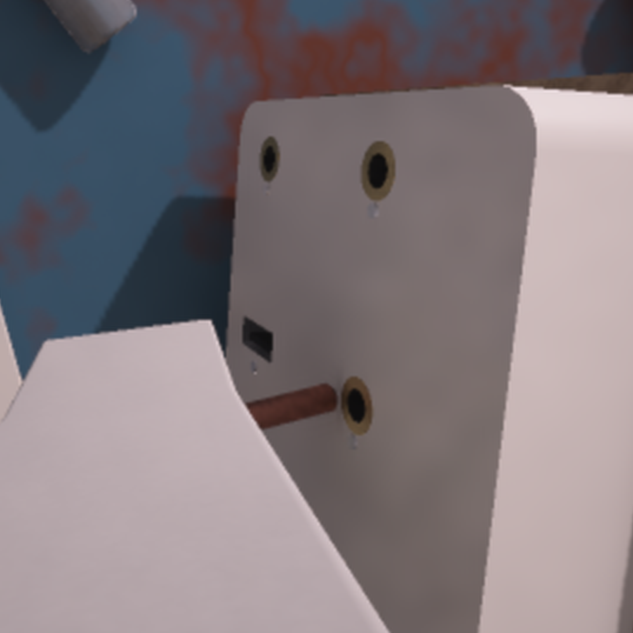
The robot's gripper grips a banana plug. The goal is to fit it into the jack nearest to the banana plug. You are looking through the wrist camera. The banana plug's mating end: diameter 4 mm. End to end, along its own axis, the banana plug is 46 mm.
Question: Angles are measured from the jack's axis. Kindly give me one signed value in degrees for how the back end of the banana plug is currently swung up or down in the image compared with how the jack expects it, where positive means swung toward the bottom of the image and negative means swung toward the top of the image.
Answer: +10°
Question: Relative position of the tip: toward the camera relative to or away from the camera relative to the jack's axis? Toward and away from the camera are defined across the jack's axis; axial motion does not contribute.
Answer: Away
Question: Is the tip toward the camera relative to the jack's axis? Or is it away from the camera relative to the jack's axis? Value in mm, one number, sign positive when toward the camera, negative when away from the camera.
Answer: -5
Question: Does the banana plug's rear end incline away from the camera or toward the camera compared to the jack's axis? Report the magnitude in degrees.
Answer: Away, 4°
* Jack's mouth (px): [356, 405]
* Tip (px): [332, 396]
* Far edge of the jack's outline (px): [347, 406]
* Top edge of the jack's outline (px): [354, 388]
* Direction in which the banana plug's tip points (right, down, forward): [0.95, -0.18, 0.24]
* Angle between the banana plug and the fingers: 74°
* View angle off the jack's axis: 59°
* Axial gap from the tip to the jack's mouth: 0 mm
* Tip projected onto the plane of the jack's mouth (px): [335, 395]
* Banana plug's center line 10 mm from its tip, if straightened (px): [267, 399]
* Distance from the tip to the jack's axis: 5 mm
